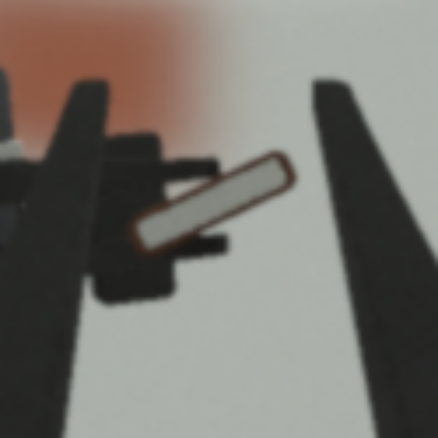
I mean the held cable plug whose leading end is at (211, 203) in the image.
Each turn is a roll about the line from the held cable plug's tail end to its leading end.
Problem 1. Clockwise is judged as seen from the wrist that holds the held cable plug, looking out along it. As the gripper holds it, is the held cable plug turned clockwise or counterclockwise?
Clockwise
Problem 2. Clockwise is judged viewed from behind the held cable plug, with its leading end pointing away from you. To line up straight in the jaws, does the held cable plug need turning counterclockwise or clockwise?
Counterclockwise
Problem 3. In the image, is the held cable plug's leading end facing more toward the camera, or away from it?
Toward
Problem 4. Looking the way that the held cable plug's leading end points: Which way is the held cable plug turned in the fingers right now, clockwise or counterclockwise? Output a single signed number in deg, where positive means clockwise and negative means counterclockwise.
+19.5
